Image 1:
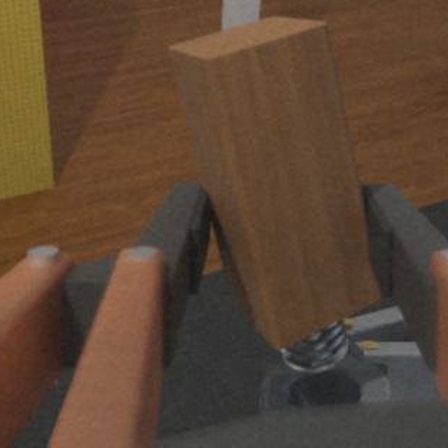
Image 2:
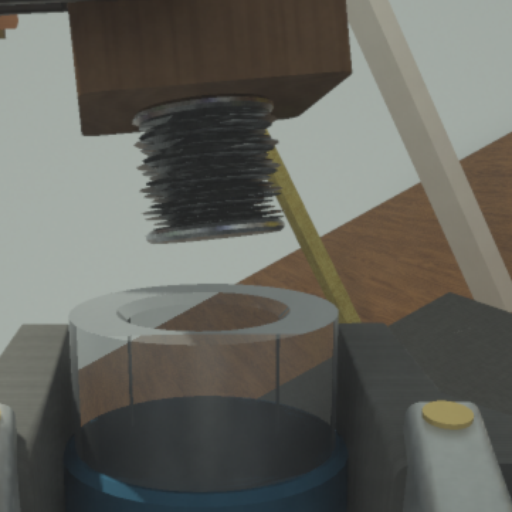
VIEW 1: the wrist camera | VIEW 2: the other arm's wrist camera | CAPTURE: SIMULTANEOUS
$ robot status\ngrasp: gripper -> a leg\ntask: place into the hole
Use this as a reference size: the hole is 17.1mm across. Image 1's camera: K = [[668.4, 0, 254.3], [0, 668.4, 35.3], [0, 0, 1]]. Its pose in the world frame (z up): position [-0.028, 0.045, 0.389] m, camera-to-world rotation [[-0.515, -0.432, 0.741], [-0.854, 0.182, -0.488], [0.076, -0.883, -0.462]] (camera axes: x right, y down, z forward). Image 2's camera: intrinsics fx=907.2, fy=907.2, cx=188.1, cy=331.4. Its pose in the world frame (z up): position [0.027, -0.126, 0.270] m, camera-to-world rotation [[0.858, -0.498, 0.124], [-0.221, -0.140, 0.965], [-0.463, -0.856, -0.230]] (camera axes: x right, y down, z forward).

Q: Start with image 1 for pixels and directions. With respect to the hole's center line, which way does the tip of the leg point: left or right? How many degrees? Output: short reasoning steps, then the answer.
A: Tip at (315, 351)
50 mm back along its center line: (269, 148)
If it were straight, that would be at (300, 135)
The difference has a component of 31.1 px left
At about 4.52 px/mm, that's 31.1 / 4.52 = 6.9 mm
Its rear end leans asin(6.9 / 50) = 8° that way, so its tip points right
Answer: 8° right

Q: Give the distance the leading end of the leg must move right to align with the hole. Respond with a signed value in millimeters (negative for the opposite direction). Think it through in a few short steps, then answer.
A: Tip at (315, 351), hole at (324, 387)
Gap along the axis ≈ 8.0 mm
Pushed straight in, it lands at (318, 385)
Its miss has a component of 6.2 px left
Scale that way ≈ 4.38 px/mm
Offset = 6.2 / 4.38 = 1.4 mm
Answer: 1.4

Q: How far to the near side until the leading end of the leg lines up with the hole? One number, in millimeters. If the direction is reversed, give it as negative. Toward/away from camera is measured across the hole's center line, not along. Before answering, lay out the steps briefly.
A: Image 1: tip at (315, 351), hole at (324, 387)
Image 2: tip at (215, 237), hole at (203, 310)
Let g be the gap along the axis, d the offset away from image 1's camera, and s the offset to the right in image 1
s ≈ -1.4 mm
In image 1 it looks 7.5 mm out along the axis: 0.86 g + 0.51 d = 7.5
In image 2 it looks 1.5 mm across the axis (right is positive): 0.94 d - 0.34 s = 1.5
Solving: g = 8.1 mm, d = 1.1 mm
Answer: 1.1

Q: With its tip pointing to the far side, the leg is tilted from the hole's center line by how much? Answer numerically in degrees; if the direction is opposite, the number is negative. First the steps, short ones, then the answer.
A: If it were straight, the leg would be seen about 62° from end-on
It's seen about 54° from end-on
Its rear end leans 62 - 54 = 8° to the near side, so its tip points to the far side
Answer: 8
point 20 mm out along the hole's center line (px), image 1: (318, 301)
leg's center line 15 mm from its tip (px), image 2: (202, 100)
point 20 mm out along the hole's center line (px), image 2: (200, 126)
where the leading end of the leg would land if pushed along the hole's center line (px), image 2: (216, 307)

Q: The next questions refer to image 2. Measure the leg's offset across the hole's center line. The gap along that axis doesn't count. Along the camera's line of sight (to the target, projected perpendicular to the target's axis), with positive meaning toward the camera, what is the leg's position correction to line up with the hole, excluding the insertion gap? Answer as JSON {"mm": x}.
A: {"mm": 1.0}

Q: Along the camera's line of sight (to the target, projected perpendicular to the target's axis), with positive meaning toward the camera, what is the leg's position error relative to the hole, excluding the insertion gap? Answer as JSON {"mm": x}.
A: {"mm": -1.0}
